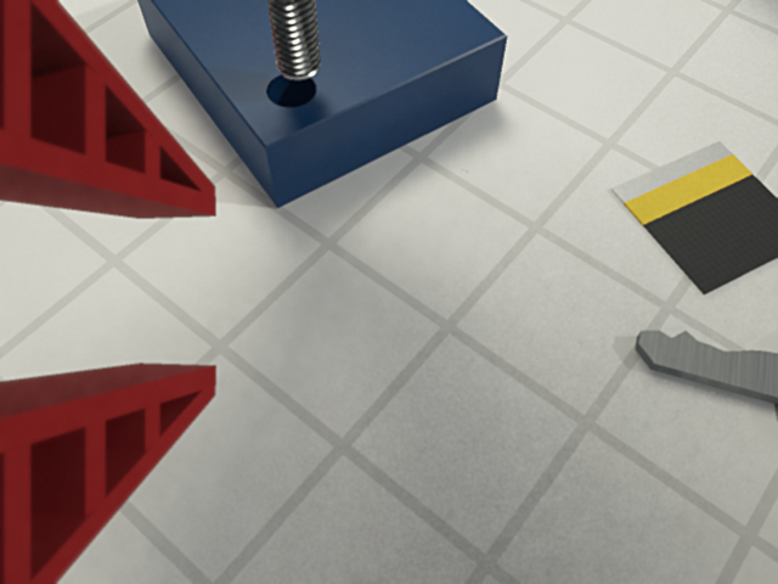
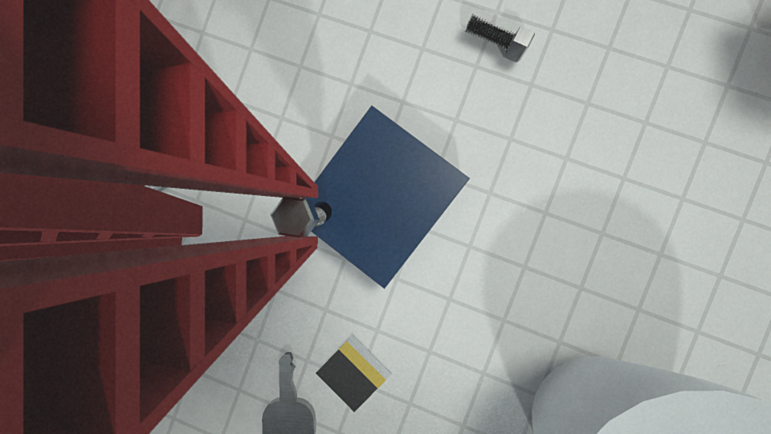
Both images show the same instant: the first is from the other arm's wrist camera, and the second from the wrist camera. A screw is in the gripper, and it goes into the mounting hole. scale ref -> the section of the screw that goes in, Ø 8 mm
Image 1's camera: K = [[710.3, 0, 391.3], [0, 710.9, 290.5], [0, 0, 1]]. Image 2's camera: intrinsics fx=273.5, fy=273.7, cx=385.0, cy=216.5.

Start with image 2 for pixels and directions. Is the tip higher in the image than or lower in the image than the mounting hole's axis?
Lower
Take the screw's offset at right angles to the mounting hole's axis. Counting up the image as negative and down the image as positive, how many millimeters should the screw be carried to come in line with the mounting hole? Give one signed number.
-2.2 mm
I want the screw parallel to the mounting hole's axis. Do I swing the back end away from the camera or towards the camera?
Away
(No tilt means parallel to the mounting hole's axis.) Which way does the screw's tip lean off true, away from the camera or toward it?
Away
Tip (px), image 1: [298, 66]
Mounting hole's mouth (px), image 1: [291, 89]
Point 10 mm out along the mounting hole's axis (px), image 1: [285, 45]
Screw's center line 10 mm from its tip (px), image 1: [293, 16]
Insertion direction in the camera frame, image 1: [-0.01, 0.53, 0.85]
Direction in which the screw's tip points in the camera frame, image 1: [-0.02, 0.55, 0.83]
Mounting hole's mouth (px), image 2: [321, 211]
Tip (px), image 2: [317, 216]
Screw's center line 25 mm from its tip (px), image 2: [296, 216]
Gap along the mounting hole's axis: 6.2 mm
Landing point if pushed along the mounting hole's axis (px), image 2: [321, 216]
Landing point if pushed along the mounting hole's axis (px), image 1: [302, 92]
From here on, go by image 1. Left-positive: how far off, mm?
-1.8 mm
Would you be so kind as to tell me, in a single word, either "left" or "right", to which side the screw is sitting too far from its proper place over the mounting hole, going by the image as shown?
right
